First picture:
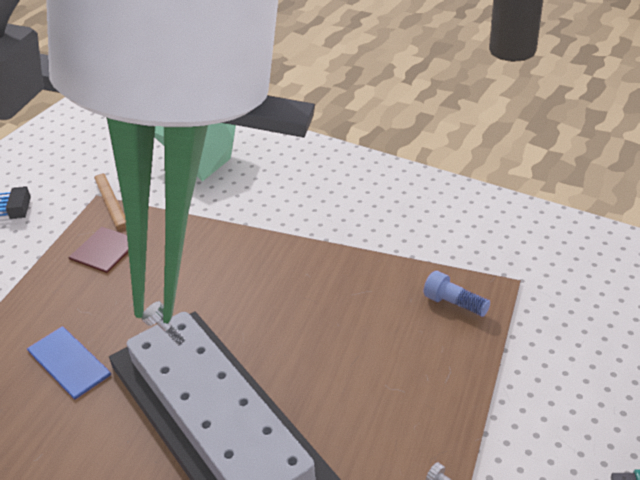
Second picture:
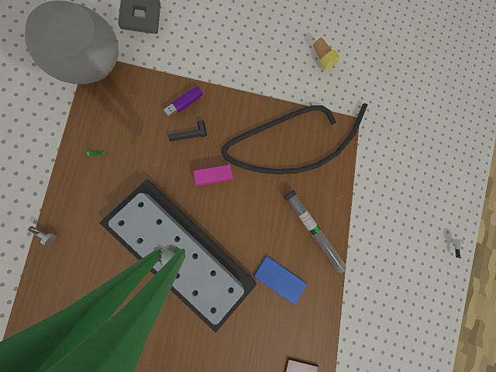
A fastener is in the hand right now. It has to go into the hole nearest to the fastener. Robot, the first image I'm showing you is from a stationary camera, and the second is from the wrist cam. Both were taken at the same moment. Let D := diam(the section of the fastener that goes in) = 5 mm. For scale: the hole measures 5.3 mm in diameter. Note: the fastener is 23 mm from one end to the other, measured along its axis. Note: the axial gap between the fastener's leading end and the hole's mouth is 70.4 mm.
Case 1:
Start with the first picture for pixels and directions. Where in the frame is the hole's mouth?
x=206, y=424
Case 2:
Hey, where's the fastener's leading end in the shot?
x=181, y=342
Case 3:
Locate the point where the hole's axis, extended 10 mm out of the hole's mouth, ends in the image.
x=203, y=412
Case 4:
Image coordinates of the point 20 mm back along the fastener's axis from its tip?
x=154, y=314
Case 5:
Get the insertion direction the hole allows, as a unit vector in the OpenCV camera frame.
[0.05, 0.75, 0.66]
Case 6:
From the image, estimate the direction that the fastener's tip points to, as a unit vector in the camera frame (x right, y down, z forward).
[0.57, 0.71, 0.40]
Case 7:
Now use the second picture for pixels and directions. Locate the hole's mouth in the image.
x=177, y=239
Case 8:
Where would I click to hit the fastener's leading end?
x=157, y=248
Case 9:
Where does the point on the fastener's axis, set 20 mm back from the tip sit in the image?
x=169, y=255
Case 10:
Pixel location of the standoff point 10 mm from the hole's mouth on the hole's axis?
x=175, y=240
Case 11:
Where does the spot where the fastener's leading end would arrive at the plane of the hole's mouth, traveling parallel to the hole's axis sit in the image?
x=177, y=235
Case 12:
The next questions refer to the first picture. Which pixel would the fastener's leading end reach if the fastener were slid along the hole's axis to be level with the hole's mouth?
x=203, y=429
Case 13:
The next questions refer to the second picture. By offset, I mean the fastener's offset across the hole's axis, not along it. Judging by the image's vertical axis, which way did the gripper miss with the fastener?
Up
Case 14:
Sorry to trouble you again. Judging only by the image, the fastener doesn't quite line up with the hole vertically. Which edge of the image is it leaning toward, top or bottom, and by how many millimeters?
Top, 4 mm
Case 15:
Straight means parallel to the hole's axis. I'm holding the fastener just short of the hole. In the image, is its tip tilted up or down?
Up
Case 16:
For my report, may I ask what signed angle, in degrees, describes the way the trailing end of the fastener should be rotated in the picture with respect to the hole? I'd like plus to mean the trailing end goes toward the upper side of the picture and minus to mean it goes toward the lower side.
+4°
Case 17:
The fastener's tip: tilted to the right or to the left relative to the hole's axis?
left
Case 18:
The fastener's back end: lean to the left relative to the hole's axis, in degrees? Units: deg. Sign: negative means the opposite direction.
-34
